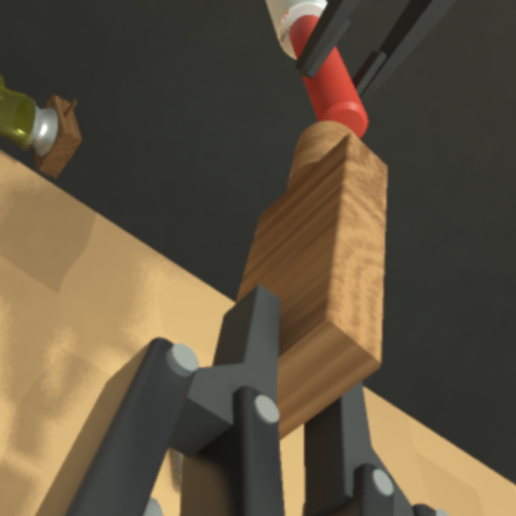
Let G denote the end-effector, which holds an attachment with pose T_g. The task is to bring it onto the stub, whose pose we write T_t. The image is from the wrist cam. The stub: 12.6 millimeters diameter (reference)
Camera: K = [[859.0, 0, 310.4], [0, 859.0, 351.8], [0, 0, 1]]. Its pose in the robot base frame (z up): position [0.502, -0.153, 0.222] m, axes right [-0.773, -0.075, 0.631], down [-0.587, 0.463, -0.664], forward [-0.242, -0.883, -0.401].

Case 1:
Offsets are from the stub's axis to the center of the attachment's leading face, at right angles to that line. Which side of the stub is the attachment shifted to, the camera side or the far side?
The far side, 2 mm.
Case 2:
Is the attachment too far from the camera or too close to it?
Too far from the camera, by 2 mm.
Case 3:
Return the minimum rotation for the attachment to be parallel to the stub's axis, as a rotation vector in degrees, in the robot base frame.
[5, 2, 13]
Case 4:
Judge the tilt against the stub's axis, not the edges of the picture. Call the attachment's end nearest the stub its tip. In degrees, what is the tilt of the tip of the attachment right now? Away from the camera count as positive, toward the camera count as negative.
+9°
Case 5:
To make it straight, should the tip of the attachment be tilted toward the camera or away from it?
The tip should be tilted 9° toward the camera.
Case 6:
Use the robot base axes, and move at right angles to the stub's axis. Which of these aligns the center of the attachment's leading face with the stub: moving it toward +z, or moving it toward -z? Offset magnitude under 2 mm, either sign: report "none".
+z
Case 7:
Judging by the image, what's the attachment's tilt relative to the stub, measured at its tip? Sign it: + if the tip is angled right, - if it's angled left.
11°
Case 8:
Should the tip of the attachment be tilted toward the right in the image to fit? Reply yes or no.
no
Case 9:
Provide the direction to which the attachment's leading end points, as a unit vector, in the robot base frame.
[0.10, -0.99, 0.13]
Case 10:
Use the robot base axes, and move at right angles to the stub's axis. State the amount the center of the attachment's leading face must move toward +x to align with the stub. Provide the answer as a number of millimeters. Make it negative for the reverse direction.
-2
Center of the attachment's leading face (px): (328, 151)
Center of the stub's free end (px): (345, 126)
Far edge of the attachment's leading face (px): (338, 179)
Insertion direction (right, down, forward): [-0.15, -0.65, 0.74]
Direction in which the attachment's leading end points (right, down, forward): [0.09, -0.60, 0.79]
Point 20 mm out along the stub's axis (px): (360, 162)
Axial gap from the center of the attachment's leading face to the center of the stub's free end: 6 mm
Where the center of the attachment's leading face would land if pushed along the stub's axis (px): (324, 140)
